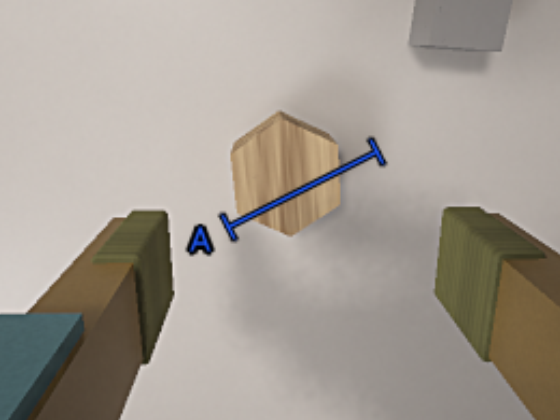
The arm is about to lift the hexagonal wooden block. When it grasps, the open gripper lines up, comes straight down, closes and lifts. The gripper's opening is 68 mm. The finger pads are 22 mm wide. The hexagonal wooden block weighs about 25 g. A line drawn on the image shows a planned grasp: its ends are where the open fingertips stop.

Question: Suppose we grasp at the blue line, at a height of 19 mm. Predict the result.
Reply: It's held firmly, and lifts cleanly.
